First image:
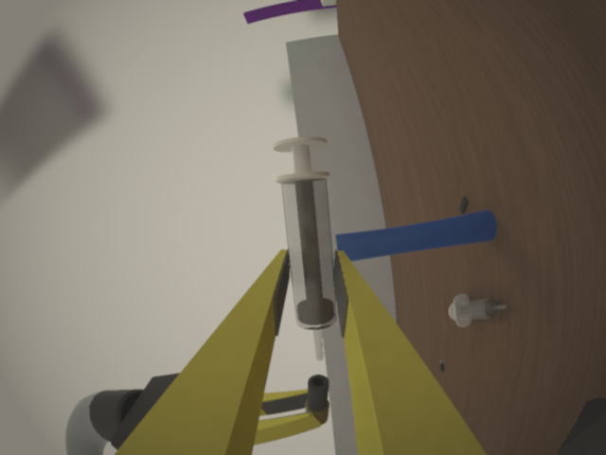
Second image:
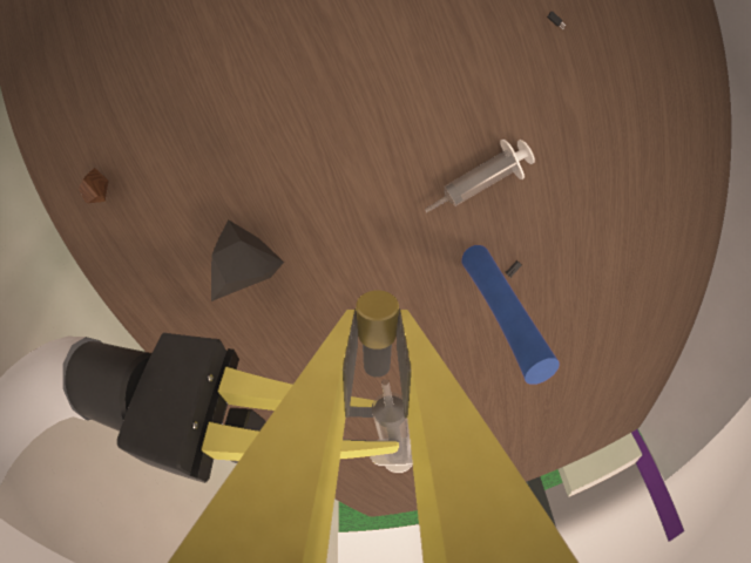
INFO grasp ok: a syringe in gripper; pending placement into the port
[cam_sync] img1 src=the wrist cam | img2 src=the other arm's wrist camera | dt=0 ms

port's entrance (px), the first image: [318, 382]
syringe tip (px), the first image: [319, 358]
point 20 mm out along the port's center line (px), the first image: [319, 357]
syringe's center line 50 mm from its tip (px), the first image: [311, 269]
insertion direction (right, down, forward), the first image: [0.01, 0.97, 0.24]
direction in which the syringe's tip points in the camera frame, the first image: [0.10, 0.99, 0.12]
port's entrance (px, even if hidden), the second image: [376, 365]
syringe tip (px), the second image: [385, 382]
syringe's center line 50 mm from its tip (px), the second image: [393, 427]
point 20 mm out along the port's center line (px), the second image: [376, 387]
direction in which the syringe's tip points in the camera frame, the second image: [-0.12, -0.80, -0.58]
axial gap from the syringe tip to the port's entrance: 1.5 cm
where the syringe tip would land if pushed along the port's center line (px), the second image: [386, 365]
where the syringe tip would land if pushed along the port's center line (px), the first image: [319, 376]

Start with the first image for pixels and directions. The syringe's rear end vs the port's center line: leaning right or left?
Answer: left

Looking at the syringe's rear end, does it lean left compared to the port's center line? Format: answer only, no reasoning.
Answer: yes

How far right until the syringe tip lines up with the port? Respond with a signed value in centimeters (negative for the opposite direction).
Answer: 0.0

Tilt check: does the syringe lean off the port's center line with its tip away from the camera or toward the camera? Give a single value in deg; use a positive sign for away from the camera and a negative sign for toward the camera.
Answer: -6.8

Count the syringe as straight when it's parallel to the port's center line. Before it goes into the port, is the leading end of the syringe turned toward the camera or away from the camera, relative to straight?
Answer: toward

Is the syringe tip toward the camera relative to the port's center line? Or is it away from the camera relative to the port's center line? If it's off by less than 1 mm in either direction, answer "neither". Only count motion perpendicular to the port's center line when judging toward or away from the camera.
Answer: away

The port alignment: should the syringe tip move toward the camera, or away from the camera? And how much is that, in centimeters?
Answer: toward, 0.4 cm

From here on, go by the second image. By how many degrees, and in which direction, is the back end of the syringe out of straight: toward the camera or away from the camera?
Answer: 5.1°, toward the camera

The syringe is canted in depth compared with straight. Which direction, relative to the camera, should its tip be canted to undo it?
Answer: Toward the camera
